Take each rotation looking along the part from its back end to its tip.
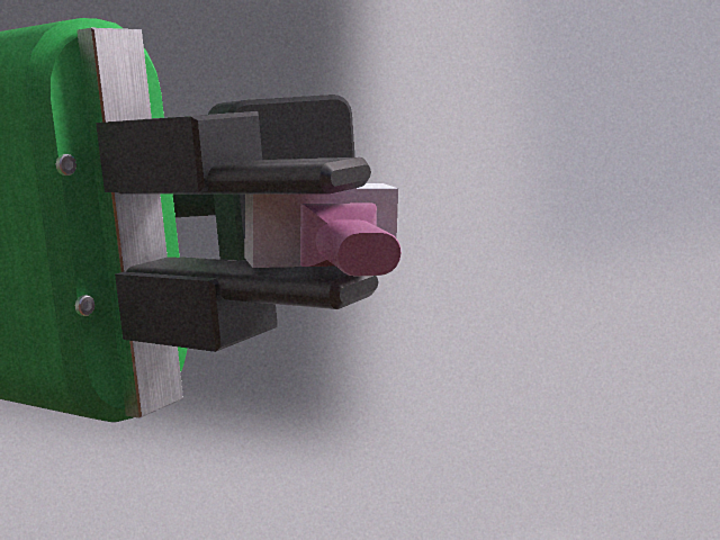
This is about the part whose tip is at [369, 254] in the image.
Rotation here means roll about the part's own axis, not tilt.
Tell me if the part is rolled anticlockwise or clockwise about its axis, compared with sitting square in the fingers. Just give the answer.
Anticlockwise
